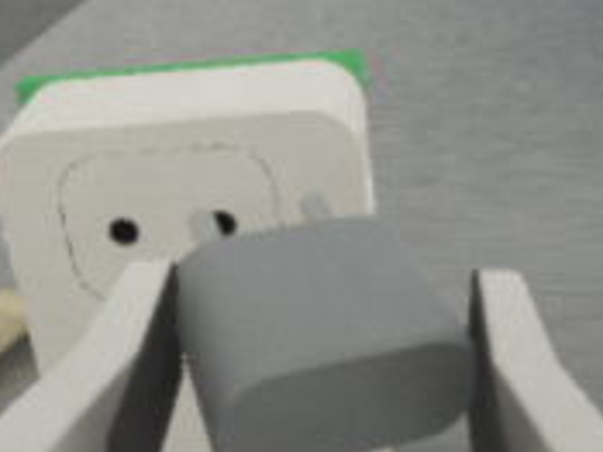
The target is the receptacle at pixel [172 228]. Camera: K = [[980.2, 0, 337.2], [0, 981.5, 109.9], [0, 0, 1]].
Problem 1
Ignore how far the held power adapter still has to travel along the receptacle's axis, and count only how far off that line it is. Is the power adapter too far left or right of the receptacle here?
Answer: right
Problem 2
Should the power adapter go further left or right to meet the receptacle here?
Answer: left
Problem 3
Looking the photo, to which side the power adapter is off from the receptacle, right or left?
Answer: Right
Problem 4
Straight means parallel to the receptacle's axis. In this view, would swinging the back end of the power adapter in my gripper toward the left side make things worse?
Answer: No
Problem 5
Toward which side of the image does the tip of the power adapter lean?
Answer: Left
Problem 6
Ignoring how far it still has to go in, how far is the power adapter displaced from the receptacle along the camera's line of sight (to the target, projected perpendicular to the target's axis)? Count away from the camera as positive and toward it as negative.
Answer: -20.8 mm
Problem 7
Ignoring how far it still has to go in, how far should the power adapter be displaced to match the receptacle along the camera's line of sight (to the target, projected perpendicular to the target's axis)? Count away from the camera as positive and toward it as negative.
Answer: +20.8 mm
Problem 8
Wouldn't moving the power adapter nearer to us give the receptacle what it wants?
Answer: No
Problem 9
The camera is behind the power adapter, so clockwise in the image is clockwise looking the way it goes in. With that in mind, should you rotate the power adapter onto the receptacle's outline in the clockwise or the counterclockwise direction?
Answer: Rotate it in the counterclockwise direction.
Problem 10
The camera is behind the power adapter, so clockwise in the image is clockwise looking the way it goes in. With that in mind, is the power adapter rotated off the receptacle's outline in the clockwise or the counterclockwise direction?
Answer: It's rotated off in the clockwise direction.
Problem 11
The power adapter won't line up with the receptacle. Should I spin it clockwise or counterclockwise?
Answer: Spin it 6° counterclockwise.
